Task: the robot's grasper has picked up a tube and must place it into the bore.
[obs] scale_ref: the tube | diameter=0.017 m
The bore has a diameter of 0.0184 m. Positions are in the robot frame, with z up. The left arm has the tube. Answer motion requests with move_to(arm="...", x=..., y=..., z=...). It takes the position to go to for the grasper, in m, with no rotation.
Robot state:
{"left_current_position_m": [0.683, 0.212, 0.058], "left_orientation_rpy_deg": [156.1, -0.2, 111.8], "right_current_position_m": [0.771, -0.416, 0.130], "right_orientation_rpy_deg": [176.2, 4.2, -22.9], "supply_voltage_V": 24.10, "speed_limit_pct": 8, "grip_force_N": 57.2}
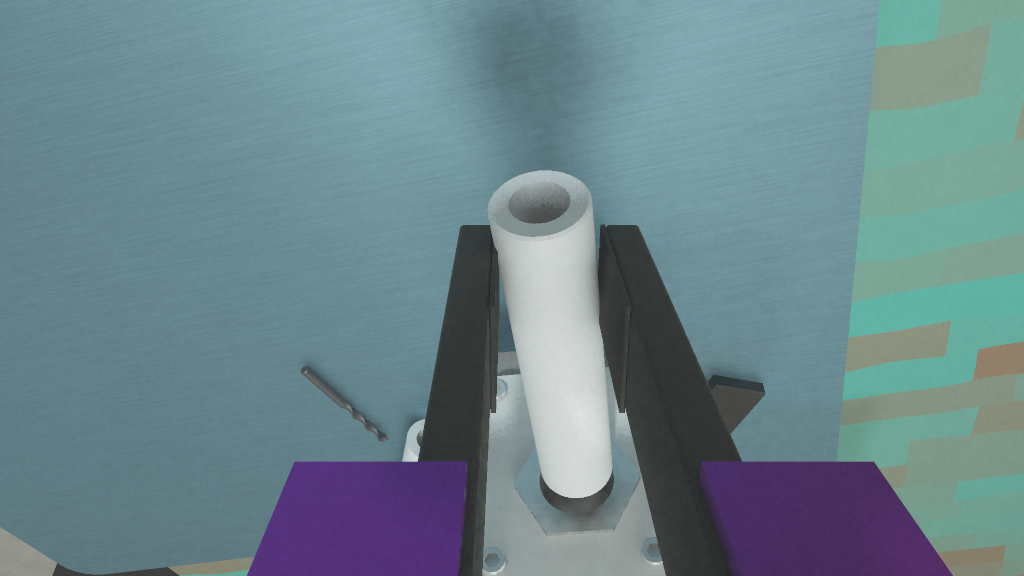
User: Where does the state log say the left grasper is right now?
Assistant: [0.683, 0.212, 0.058]
